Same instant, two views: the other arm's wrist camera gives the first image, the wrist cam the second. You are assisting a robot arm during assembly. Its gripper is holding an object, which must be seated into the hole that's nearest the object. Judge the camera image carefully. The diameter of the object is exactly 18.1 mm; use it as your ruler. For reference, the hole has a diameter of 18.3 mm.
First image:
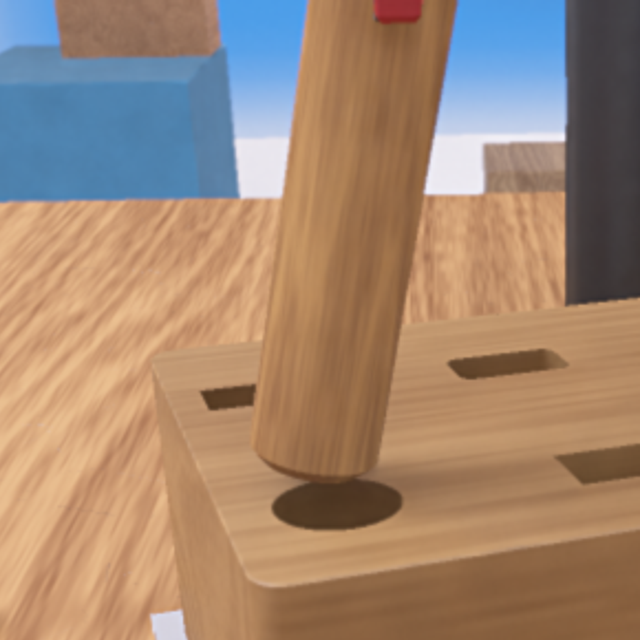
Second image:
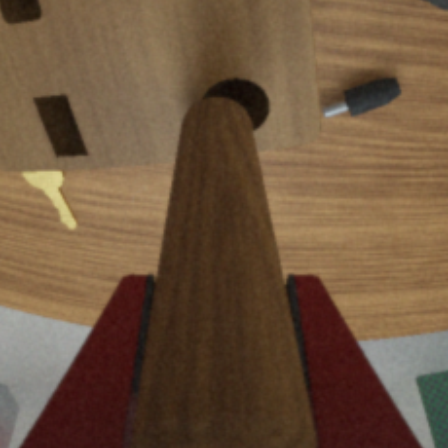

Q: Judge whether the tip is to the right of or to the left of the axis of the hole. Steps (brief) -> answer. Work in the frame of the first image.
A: Tip at [312, 462], hole at [337, 503]
Gap along the axis ≈ 4.5 mm
Pushed straight in, it lands at [314, 491]
Its miss has a component of 22.4 px to the left
Scale that way ≈ 7.15 px/mm
Offset = 22.4 / 7.15 = 3.1 mm
Final answer: left

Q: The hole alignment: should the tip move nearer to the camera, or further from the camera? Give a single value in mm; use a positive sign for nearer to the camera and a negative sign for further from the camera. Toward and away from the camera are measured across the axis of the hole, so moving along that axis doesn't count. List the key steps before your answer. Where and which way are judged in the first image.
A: The first image: tip at [312, 462], hole at [337, 503]
The second image: tip at [216, 127], hole at [235, 108]
Let g be the gap along the axis, d the offset away from the first image's camera, and s the offset to the right in the first image
s ≈ -3.1 mm
In the first image it looks 6.0 mm out along the axis: 0.92 g + 0.4 d = 6.0
In the second image it looks -5.1 mm across the axis (right is positive): -1.0 d + 0.1 s = -5.1
Solving: g = 4.4 mm, d = 4.8 mm
Final answer: 4.8

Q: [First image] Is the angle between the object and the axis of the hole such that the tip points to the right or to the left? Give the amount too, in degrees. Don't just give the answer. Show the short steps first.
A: Tip at [312, 462]
50 mm back along its center line: [367, 99]
If it were straight, that would be at [282, 92]
The difference has a component of 84.3 px to the right
At about 7.98 px/mm, that's 84.3 / 7.98 = 10.6 mm
Its back end leans asin(10.6 / 50) = 12° that way, so its tip points to the left
Final answer: left, 12°
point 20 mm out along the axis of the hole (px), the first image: [327, 366]
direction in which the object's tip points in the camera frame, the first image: [-0.20, 0.88, 0.42]
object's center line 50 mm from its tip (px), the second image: [219, 245]
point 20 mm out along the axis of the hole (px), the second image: [237, 155]
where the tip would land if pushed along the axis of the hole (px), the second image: [216, 117]
